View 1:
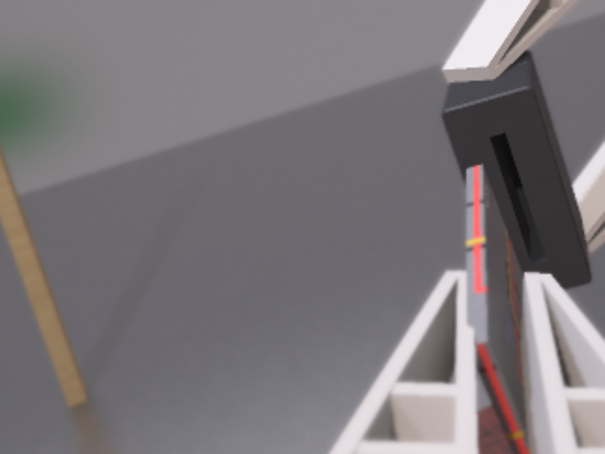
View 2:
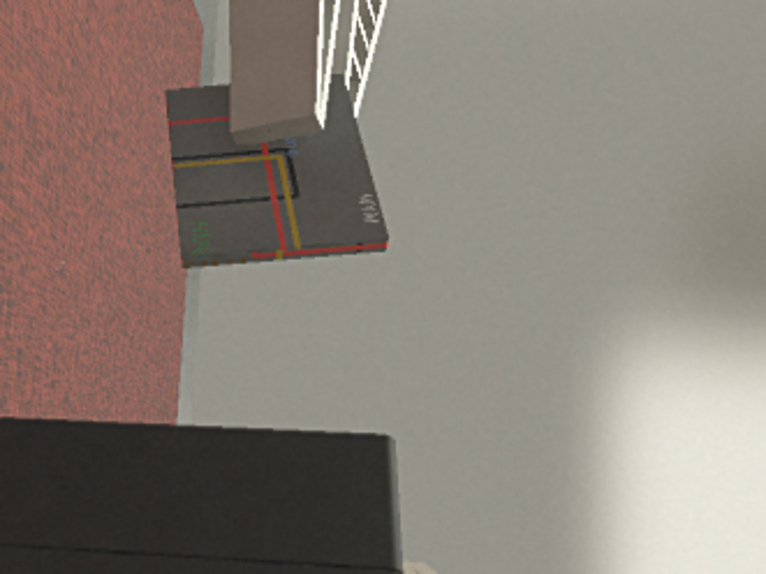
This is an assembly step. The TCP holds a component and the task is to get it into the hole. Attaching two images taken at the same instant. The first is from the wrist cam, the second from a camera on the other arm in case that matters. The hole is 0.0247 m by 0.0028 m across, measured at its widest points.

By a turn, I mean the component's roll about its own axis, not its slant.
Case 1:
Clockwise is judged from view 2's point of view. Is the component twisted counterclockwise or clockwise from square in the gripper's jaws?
Clockwise

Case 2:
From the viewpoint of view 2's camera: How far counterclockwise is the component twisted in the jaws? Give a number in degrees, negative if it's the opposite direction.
-20

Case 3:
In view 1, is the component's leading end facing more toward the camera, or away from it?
Away

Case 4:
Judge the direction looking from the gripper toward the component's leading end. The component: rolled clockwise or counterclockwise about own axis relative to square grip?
Counterclockwise
